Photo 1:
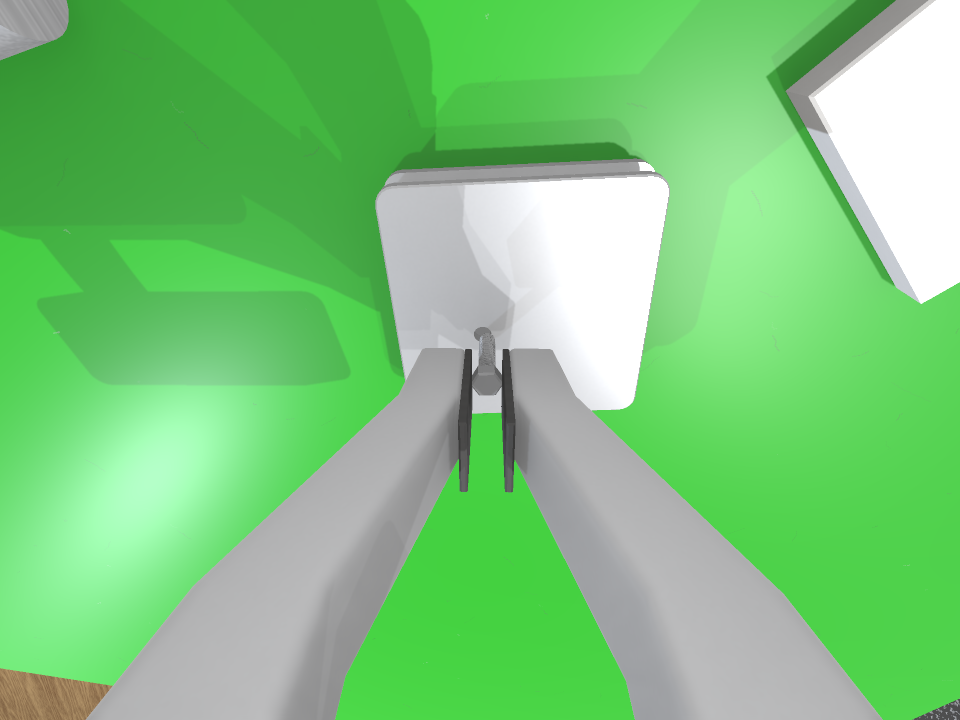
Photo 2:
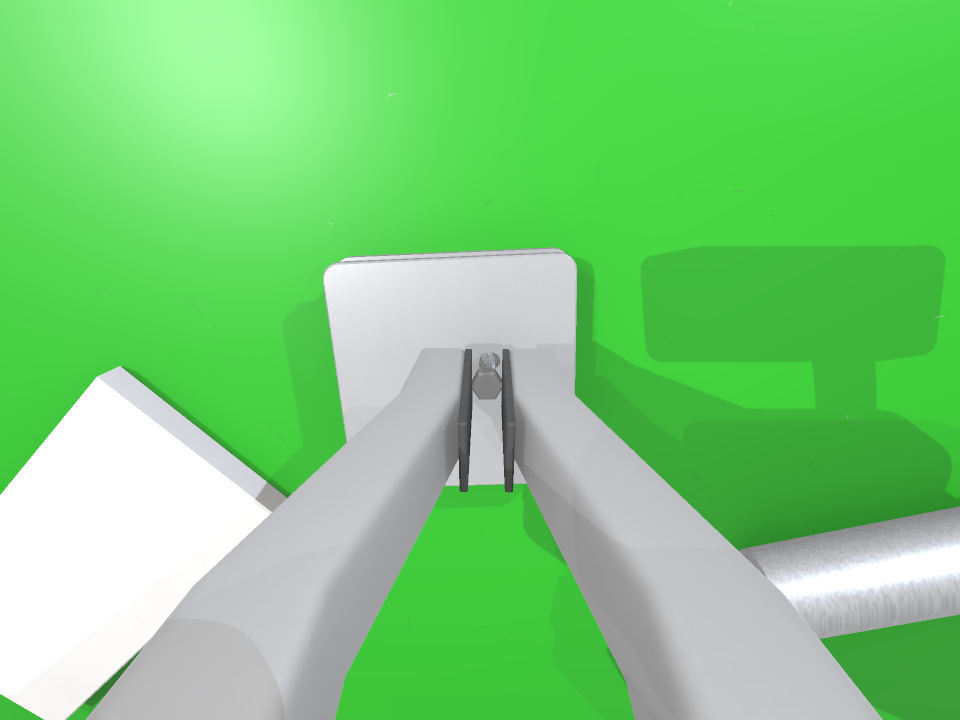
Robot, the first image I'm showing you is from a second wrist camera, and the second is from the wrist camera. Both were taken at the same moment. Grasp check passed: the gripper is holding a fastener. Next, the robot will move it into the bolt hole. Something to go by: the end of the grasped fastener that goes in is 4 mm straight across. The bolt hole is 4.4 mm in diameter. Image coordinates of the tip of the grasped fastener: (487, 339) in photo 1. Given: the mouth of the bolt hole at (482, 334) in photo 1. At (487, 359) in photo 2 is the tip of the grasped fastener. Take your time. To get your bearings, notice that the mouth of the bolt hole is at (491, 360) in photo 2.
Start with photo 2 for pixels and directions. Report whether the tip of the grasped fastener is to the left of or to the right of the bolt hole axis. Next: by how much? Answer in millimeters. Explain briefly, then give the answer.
Tip at (487, 359), bolt hole at (491, 360)
Gap along the axis ≈ 1.2 mm
Pushed straight in, it lands at (487, 358)
Its miss has a component of 4.3 px to the left
Scale that way ≈ 3.95 px/mm
Offset = 4.3 / 3.95 = 1.1 mm
Answer: 1.1 mm left
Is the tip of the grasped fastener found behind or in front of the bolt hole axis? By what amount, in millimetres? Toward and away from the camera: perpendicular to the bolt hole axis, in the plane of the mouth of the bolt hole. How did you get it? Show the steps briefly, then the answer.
Photo 2: tip at (487, 359), bolt hole at (491, 360)
Photo 1: tip at (487, 339), bolt hole at (482, 334)
Let g be the gap along the axis, d the offset away from photo 2's camera, and s the offset to the right in photo 2
s ≈ -1.1 mm
In photo 2 it looks -0.3 mm out along the axis: 0.33 g + 0.95 d + 0.01 s = -0.3
In photo 1 it looks 1.2 mm out along the axis: 0.53 g - 0.85 d + 0.03 s = 1.2
Solving: g = 1.2 mm, d = -0.7 mm
Answer: 0.7 mm in front
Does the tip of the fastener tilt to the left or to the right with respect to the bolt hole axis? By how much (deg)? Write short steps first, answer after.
Tip at (487, 359)
10 mm back along its center line: (487, 373)
If it were straight, that would be at (487, 373)
The difference has a component of 0.0 px to the right
At about 4.32 px/mm, that's 0.0 / 4.32 = 0.0 mm
Its back end leans asin(0.0 / 10) = 0° that way
Answer: 0 degrees
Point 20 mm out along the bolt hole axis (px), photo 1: (481, 384)
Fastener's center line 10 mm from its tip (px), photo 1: (487, 363)
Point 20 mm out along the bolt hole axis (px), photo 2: (492, 391)
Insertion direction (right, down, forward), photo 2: [0.02, -0.32, 0.95]
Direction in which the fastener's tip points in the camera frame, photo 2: [0.02, -0.32, 0.95]
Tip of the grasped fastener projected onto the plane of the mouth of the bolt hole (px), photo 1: (487, 336)
